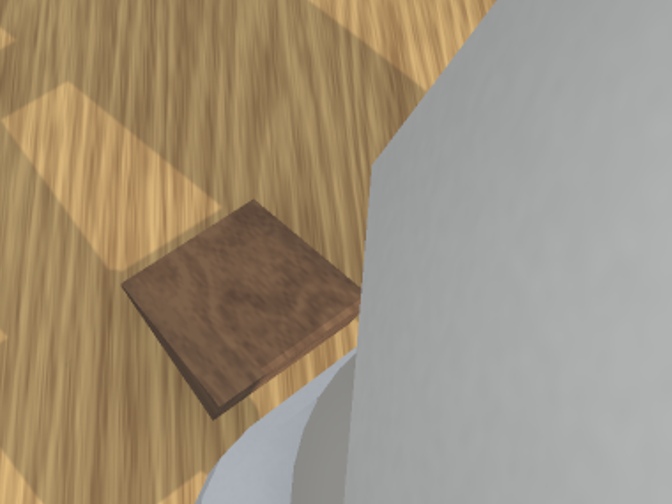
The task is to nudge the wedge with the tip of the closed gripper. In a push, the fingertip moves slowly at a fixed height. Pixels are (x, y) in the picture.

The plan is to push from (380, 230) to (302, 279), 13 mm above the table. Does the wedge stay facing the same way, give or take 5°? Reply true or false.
true
